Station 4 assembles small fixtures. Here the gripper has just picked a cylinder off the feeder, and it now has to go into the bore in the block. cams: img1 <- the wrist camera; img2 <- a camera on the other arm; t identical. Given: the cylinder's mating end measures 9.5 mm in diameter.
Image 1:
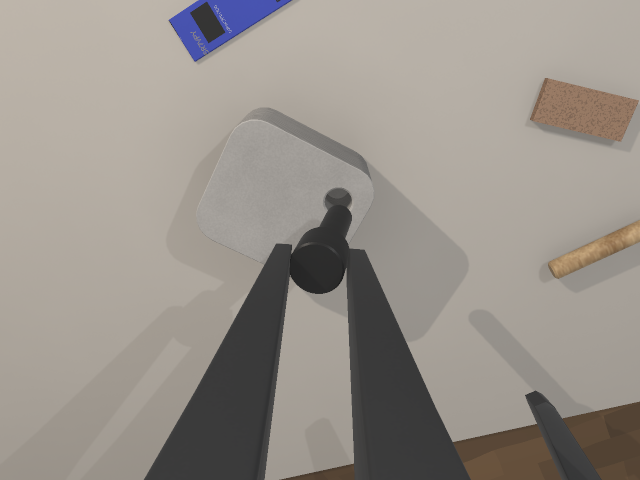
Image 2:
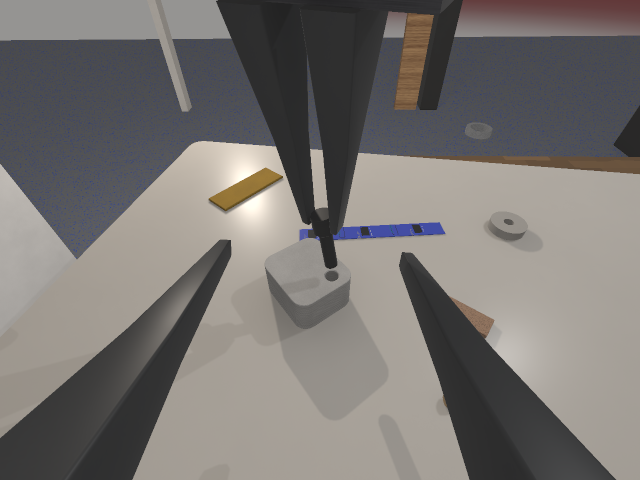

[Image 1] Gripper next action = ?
Swing the cylinder's rear end 9° right, pivoting on its tip. Move the cylinder 1.2 mm closer to the camera. Then guide it straight in.
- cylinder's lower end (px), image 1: (338, 217)
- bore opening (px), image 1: (338, 202)
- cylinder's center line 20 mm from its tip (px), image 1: (330, 237)
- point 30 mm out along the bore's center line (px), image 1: (340, 230)
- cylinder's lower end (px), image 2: (331, 264)
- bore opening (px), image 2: (331, 275)
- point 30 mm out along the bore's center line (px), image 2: (332, 247)
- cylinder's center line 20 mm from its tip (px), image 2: (327, 243)
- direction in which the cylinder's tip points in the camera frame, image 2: [0.16, 0.77, 0.62]
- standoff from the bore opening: 14.0 mm
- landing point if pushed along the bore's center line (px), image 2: (331, 276)
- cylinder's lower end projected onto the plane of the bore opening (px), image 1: (338, 205)
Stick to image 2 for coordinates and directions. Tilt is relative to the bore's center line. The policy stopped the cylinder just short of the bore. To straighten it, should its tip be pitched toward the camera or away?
Its tip should be pitched away from the camera.
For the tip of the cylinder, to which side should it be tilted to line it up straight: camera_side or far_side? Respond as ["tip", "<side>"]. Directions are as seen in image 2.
["tip", "far_side"]
